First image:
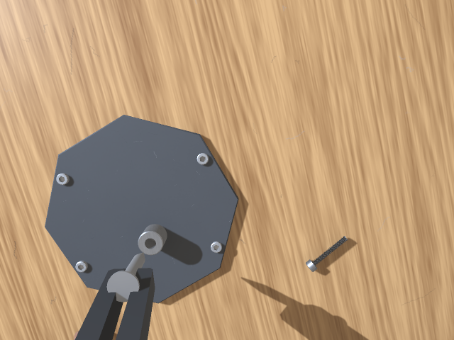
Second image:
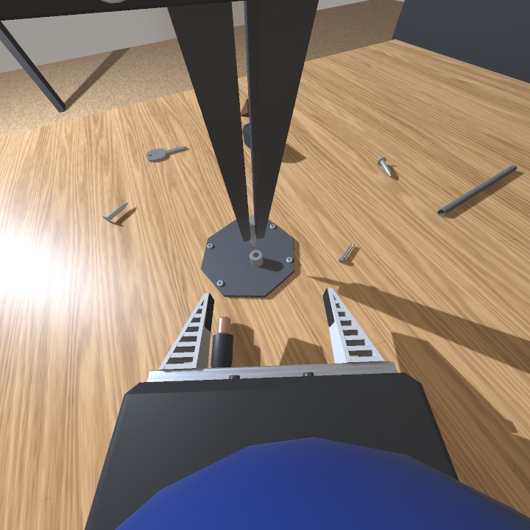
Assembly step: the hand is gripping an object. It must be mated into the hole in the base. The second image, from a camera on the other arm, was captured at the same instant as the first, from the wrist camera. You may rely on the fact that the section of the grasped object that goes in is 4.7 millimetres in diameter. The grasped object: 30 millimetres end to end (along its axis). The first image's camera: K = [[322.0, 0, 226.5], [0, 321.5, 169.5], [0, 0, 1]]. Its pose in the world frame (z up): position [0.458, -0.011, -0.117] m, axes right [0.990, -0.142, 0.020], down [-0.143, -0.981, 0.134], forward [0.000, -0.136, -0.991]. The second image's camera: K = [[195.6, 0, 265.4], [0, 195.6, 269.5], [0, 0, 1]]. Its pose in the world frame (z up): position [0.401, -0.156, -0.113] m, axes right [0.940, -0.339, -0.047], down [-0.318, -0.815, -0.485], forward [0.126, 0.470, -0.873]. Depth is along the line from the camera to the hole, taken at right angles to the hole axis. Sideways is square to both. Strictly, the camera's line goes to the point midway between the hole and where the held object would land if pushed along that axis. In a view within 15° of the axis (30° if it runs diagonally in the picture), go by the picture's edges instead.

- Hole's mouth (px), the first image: (150, 243)
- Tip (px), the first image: (143, 253)
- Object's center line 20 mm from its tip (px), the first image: (130, 273)
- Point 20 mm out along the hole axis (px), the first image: (139, 261)
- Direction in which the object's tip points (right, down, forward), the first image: [-0.04, -0.11, 0.99]
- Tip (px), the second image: (254, 246)
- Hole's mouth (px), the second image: (255, 254)
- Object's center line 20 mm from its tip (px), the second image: (251, 230)
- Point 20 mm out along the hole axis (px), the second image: (253, 241)
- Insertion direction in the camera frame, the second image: [0.05, 0.48, 0.87]
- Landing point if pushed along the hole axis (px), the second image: (255, 254)
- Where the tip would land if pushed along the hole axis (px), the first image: (149, 242)
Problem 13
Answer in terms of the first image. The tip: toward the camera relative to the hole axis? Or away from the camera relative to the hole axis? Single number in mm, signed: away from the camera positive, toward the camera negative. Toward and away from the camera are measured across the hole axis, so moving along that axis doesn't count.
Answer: 0
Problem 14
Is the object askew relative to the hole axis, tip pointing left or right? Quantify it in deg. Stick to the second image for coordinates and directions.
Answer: 1.3 degrees left
